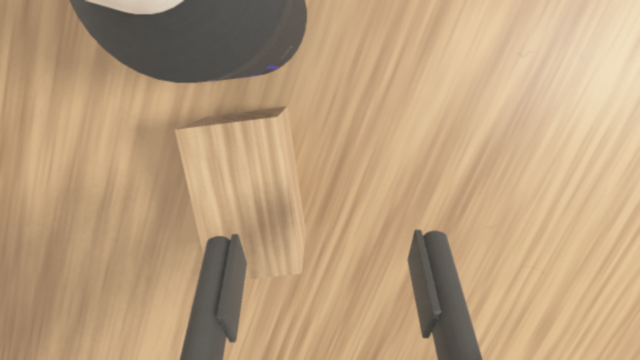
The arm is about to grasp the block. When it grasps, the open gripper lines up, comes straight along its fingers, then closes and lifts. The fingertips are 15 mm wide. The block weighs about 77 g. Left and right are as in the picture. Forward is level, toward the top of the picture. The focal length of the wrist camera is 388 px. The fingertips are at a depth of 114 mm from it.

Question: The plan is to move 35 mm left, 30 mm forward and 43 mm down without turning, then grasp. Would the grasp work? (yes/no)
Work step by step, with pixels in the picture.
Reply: Open fingertips: [169, 125] and [298, 121]
Their height above the table: 51 mm
Way in: clear.
Between the pads: nothing. They close 2 mm short of it.
Answer: no

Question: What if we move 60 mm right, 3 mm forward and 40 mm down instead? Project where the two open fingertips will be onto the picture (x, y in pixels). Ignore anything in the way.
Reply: [417, 196] and [543, 193]

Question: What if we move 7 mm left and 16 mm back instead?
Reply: [222, 297] and [383, 293]
